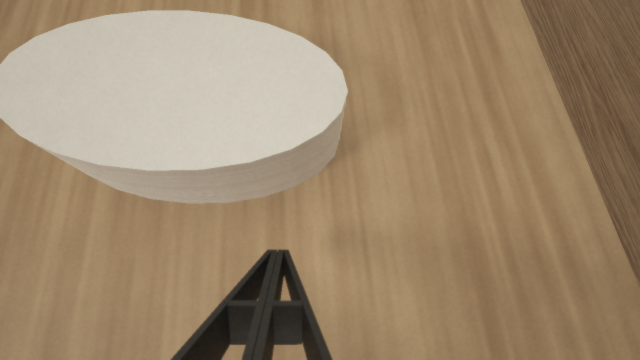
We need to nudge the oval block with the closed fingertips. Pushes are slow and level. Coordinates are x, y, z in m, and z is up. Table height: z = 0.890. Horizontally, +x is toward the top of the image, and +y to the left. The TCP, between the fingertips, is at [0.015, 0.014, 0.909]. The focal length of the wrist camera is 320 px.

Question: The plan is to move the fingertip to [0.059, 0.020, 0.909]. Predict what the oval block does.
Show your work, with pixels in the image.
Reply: The push goes from [278, 261] to [265, 132].
In the image, it goes mostly up.
The center of mass is at [189, 110]. Projected to the push's height, it's at [187, 106].
The push's line passes right of the center of mass.
Pushing up, right of the center of mass, turns it counterclockwise.
Answer: It slides, and turns counterclockwise by about 15° (seen from above).

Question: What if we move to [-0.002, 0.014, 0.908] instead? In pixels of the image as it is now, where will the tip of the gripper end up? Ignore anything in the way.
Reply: [275, 323]

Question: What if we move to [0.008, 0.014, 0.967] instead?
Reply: [231, 265]

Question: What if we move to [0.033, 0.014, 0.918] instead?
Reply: [278, 195]
